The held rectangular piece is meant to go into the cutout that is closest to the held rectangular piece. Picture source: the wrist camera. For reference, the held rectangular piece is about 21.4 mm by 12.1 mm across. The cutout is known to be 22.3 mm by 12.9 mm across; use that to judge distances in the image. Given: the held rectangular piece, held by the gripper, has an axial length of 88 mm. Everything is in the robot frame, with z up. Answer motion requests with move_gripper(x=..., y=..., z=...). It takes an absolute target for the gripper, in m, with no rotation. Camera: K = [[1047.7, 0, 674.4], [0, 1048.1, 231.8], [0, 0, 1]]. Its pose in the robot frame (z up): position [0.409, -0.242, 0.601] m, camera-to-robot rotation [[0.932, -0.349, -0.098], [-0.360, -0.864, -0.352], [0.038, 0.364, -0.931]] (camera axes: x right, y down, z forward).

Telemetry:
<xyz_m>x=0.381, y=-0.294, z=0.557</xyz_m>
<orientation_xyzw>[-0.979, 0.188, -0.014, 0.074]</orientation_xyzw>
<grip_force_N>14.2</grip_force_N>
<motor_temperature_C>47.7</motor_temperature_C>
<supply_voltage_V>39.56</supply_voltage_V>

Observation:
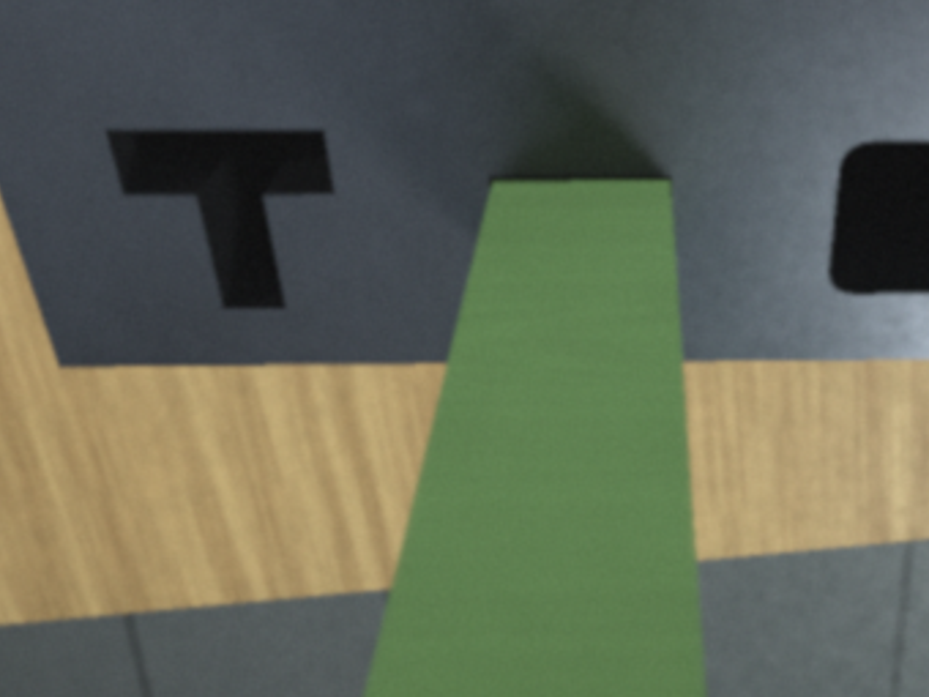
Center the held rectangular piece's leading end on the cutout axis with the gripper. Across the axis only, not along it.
move_gripper(x=0.381, y=-0.294, z=0.557)
